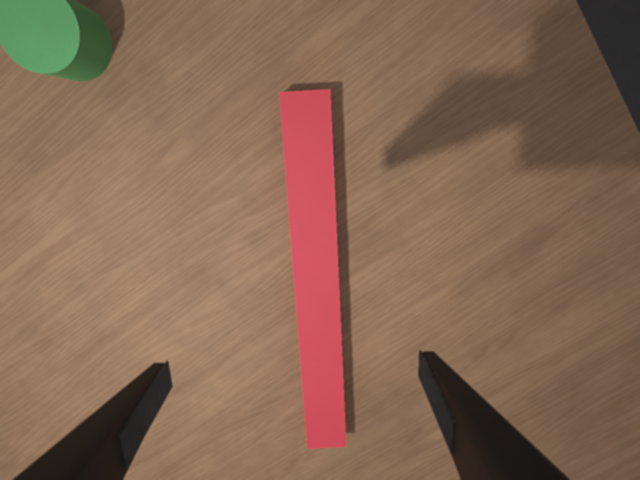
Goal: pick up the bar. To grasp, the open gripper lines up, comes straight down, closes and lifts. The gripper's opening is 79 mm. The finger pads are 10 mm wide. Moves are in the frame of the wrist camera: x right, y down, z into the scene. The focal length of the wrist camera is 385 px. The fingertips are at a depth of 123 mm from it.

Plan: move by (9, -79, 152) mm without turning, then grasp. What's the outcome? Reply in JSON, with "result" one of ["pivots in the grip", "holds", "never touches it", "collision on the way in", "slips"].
{"result": "holds"}
